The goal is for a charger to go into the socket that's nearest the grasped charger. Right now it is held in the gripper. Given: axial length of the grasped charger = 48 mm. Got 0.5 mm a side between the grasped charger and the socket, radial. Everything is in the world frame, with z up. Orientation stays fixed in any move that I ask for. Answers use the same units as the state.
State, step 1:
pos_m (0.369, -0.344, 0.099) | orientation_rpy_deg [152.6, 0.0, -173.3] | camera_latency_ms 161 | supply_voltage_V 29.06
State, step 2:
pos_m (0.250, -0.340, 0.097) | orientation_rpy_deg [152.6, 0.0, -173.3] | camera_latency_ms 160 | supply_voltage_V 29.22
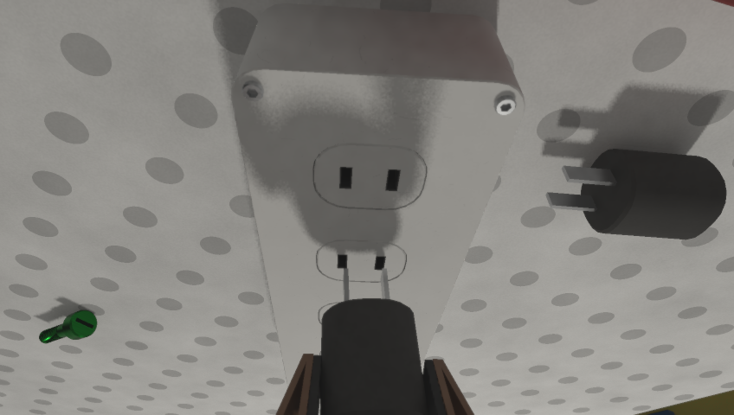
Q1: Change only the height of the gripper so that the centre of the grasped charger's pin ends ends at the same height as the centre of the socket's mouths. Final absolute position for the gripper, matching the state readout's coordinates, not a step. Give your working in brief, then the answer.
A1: Now at (0.250, -0.340, 0.097)
Move by (0.000, 0.000, -0.003)
x: 0.250 + 0.000 = 0.250
y: -0.340 + 0.000 = -0.340
z: 0.097 - 0.003 = 0.094
Answer: (0.250, -0.340, 0.094)
